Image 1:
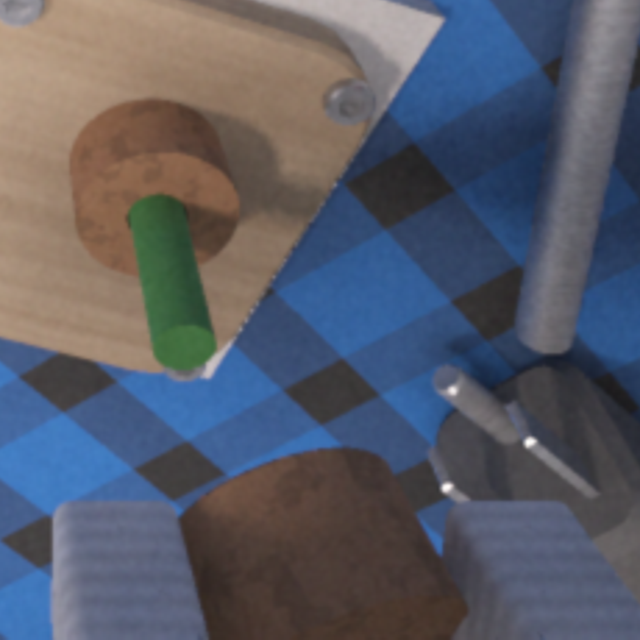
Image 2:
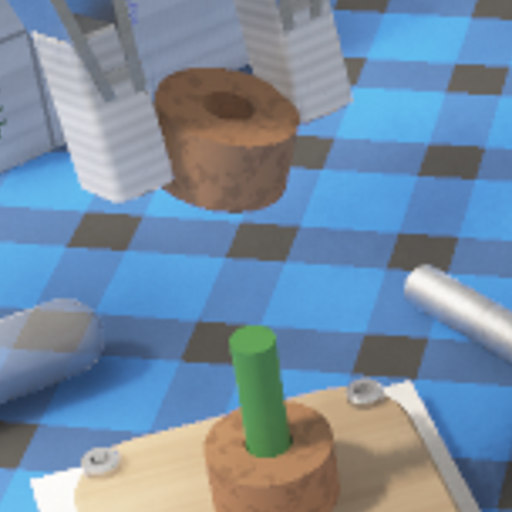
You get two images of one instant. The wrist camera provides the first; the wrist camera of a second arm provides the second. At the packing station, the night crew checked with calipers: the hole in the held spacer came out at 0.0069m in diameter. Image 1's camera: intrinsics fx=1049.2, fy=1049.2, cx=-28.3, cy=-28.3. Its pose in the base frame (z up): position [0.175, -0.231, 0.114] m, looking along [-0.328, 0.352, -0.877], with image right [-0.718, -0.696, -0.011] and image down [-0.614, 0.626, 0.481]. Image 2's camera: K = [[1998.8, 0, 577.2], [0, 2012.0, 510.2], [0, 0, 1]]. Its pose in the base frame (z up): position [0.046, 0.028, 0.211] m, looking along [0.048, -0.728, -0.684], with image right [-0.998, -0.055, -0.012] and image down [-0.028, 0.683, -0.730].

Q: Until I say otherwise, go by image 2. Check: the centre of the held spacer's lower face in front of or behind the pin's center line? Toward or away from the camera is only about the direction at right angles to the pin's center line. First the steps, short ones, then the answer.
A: Image 2: leading end at [216, 173], pin at [252, 339]
Image 1: leading end at [275, 513], pin at [184, 348]
Let g be the gap along the axis, d the offset away from image 2's camera, and s the offset to the right in image 2
s ≈ -1.3 mm
In image 2 it looks 22.2 mm out along the axis: 0.79 g + 0.61 d = 22.2
In image 1 it looks 12.6 mm out along the axis: 0.76 g - 0.48 d + 0.44 s = 12.6
Solving: g = 22.2 mm, d = 7.7 mm
Final answer: Behind
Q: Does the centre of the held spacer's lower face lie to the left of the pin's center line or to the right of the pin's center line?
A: Left
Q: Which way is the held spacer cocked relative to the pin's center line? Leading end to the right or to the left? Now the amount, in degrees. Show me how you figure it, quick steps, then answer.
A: Leading end at [216, 173]
10 mm back along its center line: [228, 108]
If it were straight, that would be at [205, 107]
The difference has a component of 21.9 px to the right
At about 7.83 px/mm, that's 21.9 / 7.83 = 2.8 mm
Its rear end leans asin(2.8 / 10) = 16° that way, so its leading end points to the left
Final answer: 16° left
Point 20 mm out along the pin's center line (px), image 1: [225, 543]
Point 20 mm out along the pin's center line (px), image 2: [233, 218]
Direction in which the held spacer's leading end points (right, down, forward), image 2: [-0.27, 0.73, 0.63]
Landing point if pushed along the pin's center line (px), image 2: [237, 308]
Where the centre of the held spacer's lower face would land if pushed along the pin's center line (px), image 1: [218, 294]
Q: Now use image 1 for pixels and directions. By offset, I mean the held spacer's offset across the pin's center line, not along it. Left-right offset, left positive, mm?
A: -4.3 mm
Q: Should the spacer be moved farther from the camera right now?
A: Yes
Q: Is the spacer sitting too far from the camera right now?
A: No
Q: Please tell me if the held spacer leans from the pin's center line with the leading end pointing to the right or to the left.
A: Left
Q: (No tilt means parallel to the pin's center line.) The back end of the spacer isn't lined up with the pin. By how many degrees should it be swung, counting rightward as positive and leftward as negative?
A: -11°
